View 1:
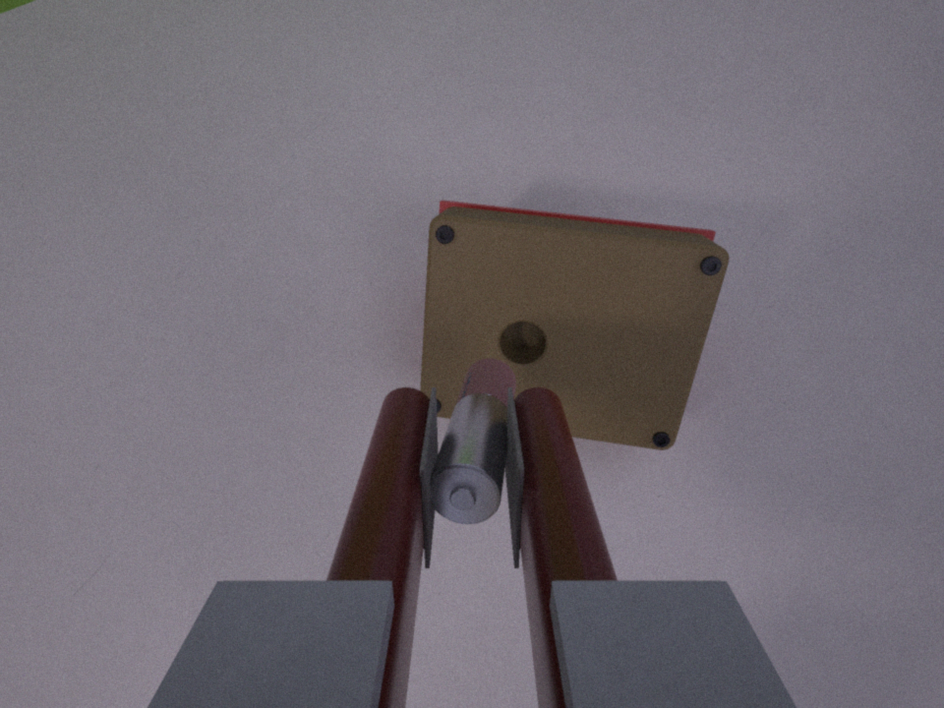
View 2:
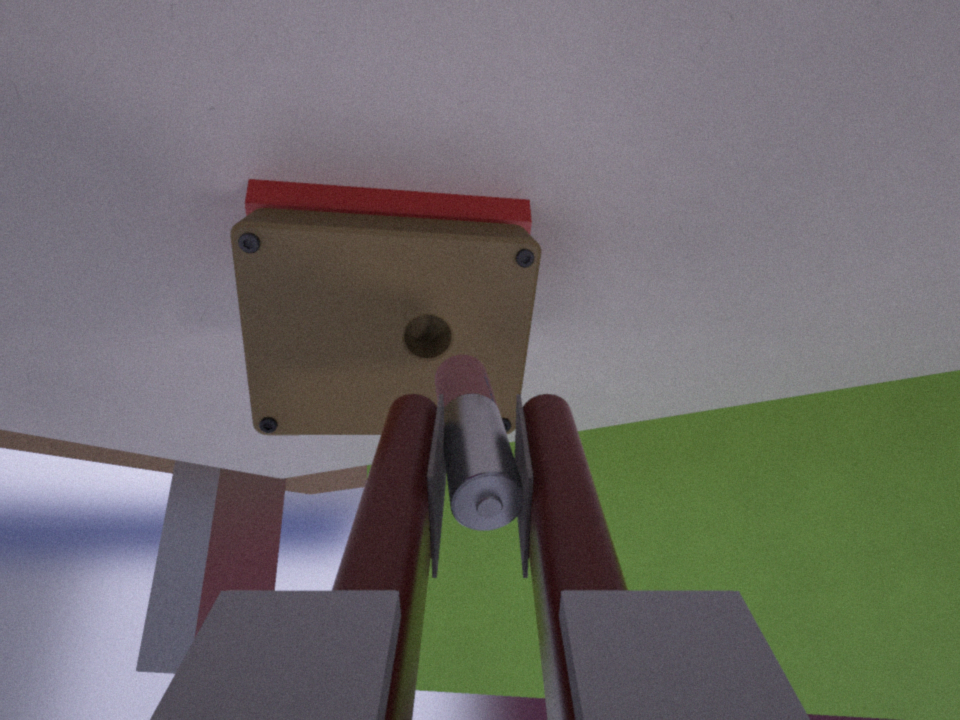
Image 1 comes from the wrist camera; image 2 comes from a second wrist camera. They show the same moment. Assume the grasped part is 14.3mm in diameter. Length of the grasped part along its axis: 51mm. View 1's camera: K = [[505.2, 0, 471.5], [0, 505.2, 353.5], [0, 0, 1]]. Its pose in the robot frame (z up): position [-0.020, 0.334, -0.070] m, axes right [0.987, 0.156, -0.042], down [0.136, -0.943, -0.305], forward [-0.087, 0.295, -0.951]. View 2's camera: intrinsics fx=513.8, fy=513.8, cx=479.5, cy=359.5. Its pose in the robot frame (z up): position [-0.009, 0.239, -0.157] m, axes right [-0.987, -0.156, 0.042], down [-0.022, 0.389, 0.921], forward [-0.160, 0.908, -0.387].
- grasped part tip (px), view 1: (490, 381)
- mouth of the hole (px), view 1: (522, 344)
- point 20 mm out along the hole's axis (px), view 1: (519, 369)
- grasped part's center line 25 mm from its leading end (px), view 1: (479, 427)
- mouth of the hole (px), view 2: (428, 338)
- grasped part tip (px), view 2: (460, 377)
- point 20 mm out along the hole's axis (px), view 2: (431, 366)
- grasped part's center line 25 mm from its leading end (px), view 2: (472, 428)
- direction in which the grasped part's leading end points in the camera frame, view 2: [-0.14, -0.44, 0.89]
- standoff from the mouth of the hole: 28.5 mm
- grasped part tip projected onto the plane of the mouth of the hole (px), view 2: (451, 335)
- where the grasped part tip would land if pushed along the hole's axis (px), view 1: (499, 343)
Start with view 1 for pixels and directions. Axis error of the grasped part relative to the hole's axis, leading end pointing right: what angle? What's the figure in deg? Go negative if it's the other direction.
0
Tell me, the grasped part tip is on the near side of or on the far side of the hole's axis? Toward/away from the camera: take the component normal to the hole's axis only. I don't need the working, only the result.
far side
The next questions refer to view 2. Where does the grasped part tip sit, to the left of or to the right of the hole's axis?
right
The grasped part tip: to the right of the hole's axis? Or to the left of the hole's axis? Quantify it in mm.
7.7 mm right
